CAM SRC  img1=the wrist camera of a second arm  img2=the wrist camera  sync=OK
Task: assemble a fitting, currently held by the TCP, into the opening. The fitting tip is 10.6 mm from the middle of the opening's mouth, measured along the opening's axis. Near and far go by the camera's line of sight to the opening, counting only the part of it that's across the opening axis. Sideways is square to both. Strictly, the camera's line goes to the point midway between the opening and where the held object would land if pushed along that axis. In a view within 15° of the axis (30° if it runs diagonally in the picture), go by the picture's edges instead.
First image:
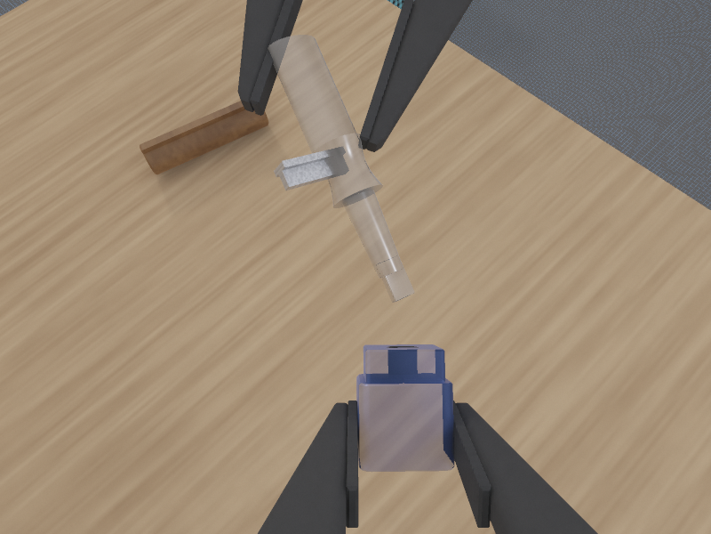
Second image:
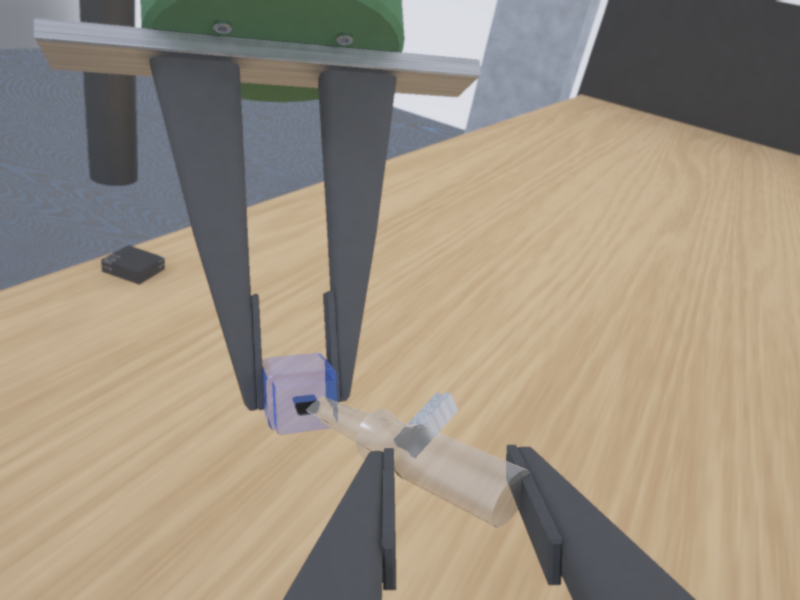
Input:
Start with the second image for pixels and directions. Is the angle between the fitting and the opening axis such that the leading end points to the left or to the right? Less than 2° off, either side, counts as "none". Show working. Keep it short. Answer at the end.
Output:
Leading end at (315, 406)
50 mm back along its center line: (468, 477)
If it were straight, that would be at (373, 507)
The difference has a component of 100.6 px to the right
At about 5.64 px/mm, that's 100.6 / 5.64 = 17.8 mm
Its tail end leans asin(17.8 / 50) = 21° that way, so its leading end points to the left
So: left

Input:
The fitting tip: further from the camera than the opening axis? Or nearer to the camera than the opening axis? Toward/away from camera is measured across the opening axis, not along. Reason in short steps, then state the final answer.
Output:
The second image: leading end at (315, 406), opening at (307, 408)
The first image: leading end at (402, 298), opening at (402, 346)
Let g be the gap along the axis, d the offset away from the second image's camera, and s the offset to the right in the second image
s ≈ 2.1 mm
In the second image it looks 0.5 mm out along the axis: 0.39 g + 0.92 d - 0.01 s = 0.5
In the first image it looks 10.2 mm out along the axis: 1.0 g + 0.07 d - 0.04 s = 10.2
Solving: g = 10.6 mm, d = -3.9 mm
So: nearer

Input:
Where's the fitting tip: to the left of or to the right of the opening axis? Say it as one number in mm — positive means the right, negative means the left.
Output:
2.1

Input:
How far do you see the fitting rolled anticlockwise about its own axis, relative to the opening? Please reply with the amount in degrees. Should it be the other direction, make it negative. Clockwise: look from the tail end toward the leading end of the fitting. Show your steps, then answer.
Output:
Across its leading end, its midline runs from (308, 413) to (323, 398)
Matched to the opening, that would run from (306, 408) to (325, 403)
So it's rolled about 29° anticlockwise
So: 29
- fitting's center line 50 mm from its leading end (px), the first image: (309, 86)
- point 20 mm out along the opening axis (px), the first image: (400, 255)
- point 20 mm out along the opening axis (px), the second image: (323, 437)
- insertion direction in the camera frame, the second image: [-0.33, -0.17, 0.93]
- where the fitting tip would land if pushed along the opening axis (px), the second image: (308, 392)
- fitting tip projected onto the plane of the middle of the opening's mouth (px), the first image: (403, 348)
